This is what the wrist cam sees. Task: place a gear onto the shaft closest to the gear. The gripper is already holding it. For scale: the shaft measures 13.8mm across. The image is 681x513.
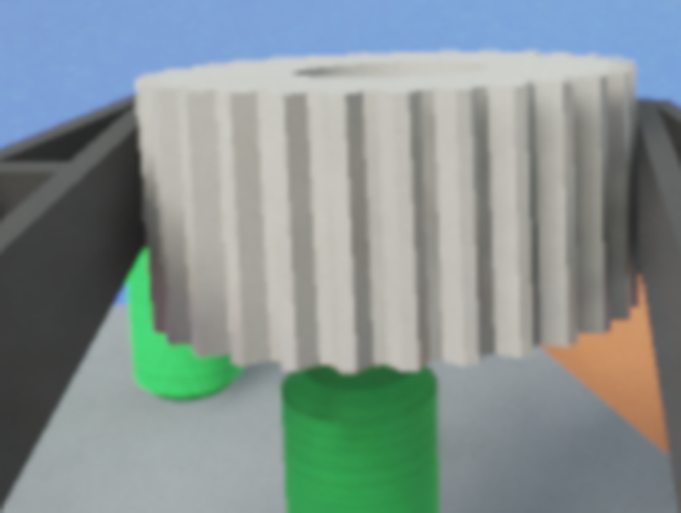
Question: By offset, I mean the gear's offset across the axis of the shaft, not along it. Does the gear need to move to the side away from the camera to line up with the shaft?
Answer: No
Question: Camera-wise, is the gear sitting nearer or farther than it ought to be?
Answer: farther
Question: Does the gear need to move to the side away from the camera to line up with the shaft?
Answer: No
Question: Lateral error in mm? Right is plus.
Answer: 3.6 mm
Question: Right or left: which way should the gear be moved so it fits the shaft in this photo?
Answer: left
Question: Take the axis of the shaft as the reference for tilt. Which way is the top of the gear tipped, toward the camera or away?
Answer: away
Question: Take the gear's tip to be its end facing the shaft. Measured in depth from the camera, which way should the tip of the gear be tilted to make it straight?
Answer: Away from the camera
